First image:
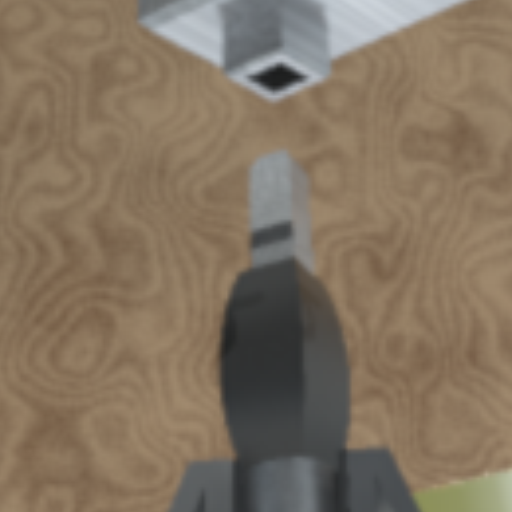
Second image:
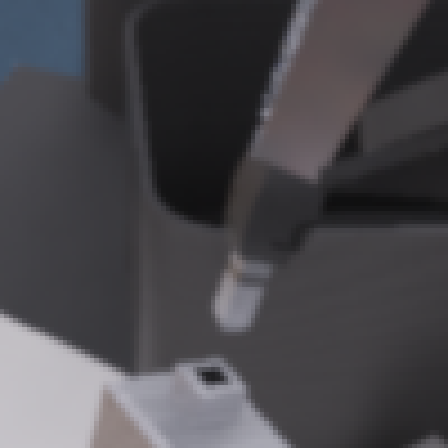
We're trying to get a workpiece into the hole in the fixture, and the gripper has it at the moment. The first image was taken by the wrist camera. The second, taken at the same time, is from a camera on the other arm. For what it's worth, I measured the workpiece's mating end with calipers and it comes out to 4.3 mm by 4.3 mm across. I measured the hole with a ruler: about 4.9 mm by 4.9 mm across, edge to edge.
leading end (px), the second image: (228,323)
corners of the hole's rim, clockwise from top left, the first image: (244,77), (280,61), (310,78), (274,93)
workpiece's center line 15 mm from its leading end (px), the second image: (261,235)
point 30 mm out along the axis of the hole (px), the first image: (287,381)
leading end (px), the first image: (278,159)
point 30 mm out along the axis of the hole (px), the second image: (261,194)
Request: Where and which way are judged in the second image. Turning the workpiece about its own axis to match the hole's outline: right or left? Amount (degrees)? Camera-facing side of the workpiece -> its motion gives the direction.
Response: Unclear from this view: probably between 8° left and 29° right. I'd look again from closer, or from another side.
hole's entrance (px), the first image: (277,77)
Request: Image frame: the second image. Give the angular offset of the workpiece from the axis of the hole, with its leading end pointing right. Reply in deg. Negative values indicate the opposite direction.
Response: -5
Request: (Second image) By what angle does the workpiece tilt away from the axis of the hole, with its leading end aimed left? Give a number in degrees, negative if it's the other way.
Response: +5
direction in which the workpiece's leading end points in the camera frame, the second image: [-0.32, 0.75, 0.58]
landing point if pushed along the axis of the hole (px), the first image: (276,77)
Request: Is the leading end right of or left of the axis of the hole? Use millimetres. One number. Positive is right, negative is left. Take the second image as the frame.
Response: +0.2
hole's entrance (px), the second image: (212,376)
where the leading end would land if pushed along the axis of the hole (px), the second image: (214,376)
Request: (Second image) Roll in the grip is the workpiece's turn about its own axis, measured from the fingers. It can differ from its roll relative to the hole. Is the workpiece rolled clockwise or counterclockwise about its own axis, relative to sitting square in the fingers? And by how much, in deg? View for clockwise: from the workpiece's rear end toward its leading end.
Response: Unclear from this view: somewhere between 12° counterclockwise and 48° counterclockwise. I'd look again from closer, or from another side.
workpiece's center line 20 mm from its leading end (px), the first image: (285,363)
